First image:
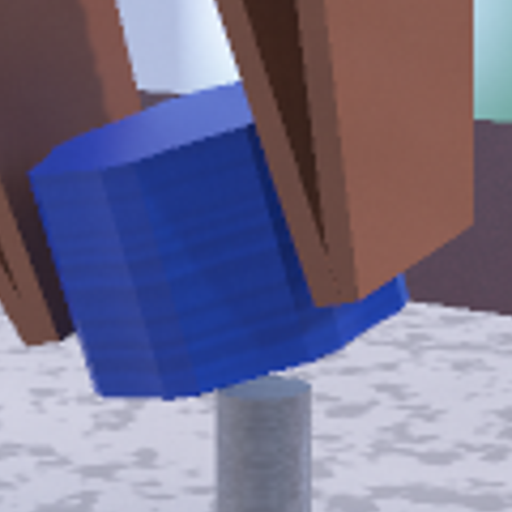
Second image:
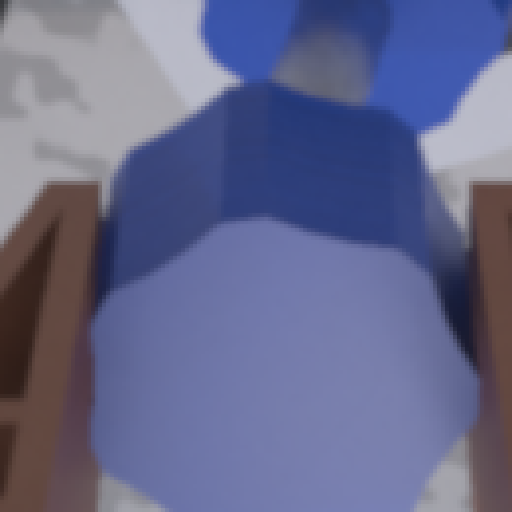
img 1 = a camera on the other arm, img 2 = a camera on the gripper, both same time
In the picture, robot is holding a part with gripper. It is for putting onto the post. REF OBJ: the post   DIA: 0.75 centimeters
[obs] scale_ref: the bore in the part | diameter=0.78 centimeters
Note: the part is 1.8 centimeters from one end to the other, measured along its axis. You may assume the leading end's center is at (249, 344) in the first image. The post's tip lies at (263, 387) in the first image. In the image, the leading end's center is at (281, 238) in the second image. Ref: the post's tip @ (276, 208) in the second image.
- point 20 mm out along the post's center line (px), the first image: (263, 131)
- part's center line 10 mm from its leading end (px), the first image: (215, 223)
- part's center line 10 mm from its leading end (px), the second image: (280, 318)
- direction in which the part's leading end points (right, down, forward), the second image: [0.00, -0.37, 0.93]
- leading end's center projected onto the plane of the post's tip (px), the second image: (291, 208)
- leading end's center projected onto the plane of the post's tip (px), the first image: (249, 386)

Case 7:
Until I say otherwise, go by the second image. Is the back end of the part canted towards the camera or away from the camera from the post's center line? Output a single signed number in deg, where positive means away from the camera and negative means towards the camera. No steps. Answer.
-12

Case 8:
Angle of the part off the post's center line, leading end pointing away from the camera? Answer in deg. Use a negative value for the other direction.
+12

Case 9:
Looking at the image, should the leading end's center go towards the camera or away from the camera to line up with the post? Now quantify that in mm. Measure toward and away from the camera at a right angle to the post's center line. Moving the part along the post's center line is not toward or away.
1 mm away

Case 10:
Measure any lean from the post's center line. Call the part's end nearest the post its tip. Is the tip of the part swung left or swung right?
It's swung left.

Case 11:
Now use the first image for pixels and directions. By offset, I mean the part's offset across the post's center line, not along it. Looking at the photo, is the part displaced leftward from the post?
Yes
